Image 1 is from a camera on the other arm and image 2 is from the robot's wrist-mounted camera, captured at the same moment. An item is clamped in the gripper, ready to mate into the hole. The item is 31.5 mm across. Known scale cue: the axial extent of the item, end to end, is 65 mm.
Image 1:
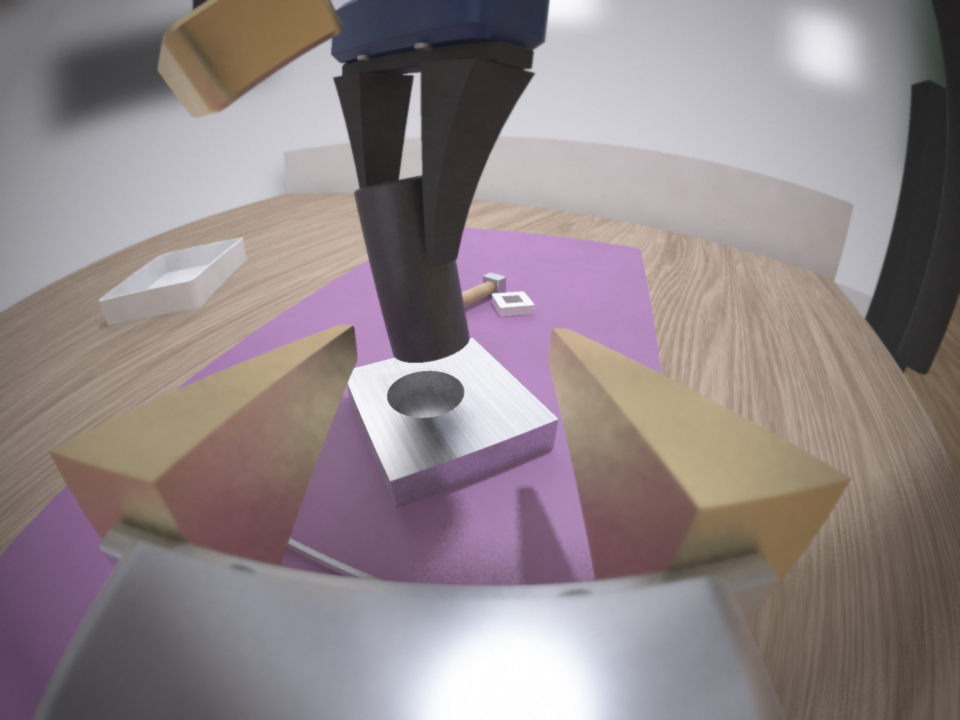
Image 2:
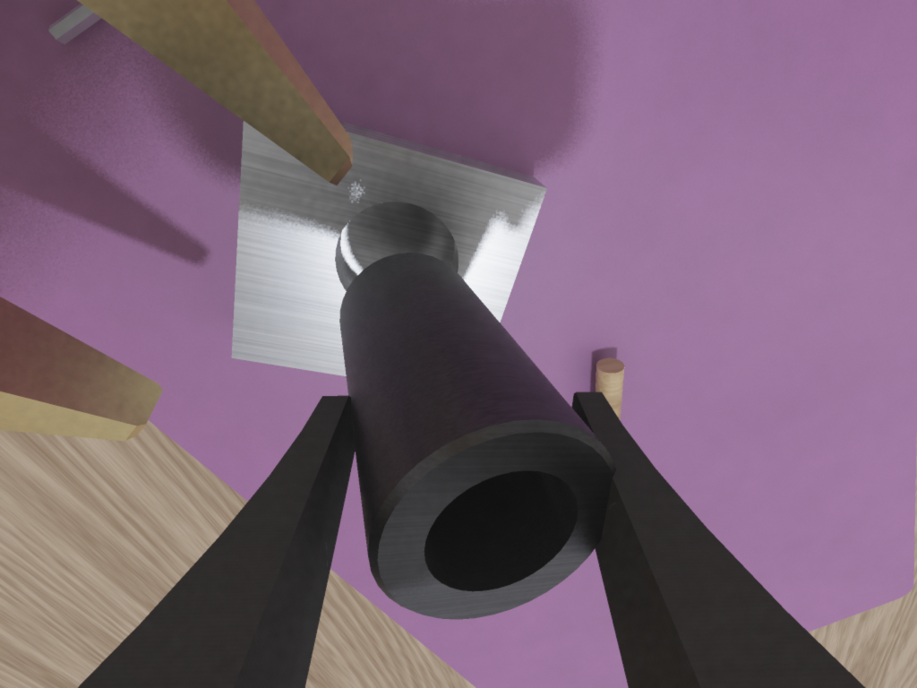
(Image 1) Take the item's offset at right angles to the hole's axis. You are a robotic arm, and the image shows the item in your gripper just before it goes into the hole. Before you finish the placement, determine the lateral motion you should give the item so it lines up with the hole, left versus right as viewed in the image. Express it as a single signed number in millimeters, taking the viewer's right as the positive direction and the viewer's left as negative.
-3.8 mm
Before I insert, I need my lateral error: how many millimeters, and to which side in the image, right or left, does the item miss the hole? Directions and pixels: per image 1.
3.8 mm, right
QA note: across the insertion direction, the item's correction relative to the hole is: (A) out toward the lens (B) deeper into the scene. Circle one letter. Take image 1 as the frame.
A
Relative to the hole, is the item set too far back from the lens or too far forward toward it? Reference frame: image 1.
Too far back from the lens, 5.4 mm.
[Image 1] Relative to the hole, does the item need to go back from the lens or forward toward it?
Forward toward the lens, 5.4 mm.
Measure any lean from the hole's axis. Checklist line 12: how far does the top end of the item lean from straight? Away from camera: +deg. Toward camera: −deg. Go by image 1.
6°
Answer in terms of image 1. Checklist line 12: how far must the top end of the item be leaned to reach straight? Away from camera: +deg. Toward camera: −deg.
-6°
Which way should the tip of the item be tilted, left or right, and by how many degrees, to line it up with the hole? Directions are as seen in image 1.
Left, 8 degrees
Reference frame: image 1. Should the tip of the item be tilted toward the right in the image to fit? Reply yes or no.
no
